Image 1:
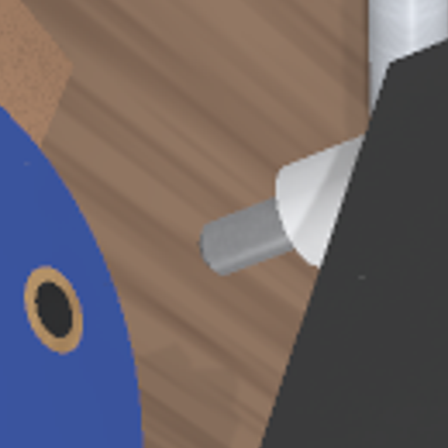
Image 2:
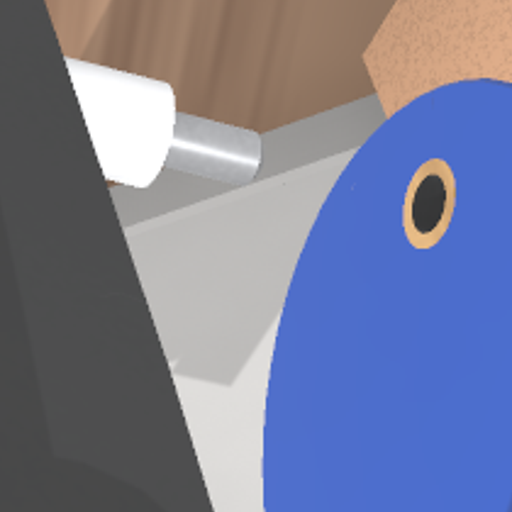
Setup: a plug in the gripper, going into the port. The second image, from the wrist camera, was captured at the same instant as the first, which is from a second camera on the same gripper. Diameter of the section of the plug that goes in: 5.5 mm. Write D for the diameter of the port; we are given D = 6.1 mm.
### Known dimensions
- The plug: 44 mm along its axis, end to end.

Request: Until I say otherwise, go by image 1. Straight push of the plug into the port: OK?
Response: Yes. It's lined up and straight, so push it straight in.
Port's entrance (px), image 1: (54, 309)
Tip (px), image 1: (209, 251)
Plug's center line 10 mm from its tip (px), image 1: (295, 218)
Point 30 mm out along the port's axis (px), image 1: (302, 214)
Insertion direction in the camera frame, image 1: [-0.89, 0.36, 0.27]
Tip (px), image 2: (255, 160)
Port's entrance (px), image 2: (428, 203)
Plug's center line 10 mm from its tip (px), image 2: (161, 136)
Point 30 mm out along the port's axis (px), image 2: (153, 134)
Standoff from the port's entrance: 19.2 mm
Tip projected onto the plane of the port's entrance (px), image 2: (429, 204)
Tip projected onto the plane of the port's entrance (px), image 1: (54, 311)
